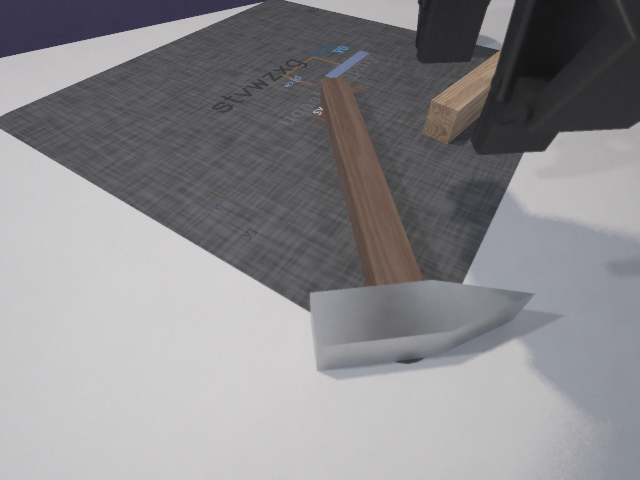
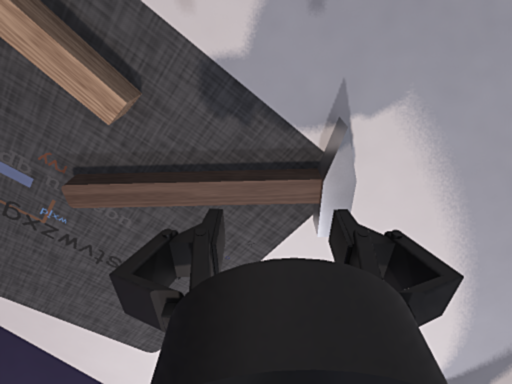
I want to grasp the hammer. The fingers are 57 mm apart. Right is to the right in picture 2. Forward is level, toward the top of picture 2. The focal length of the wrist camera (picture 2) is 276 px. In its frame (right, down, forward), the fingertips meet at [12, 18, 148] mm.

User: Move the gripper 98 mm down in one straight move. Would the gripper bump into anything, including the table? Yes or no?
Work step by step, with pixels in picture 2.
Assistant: Path of the gripper's tip: [277, 225] to [271, 151]
Height above the table: 90 mm to -9 mm
After 69 mm, a finger hits the hammer at [323, 181].
Answer: Yes

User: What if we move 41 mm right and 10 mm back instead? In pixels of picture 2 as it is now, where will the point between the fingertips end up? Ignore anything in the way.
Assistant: [349, 240]

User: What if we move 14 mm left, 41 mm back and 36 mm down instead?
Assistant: [253, 237]

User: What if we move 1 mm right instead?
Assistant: [278, 225]
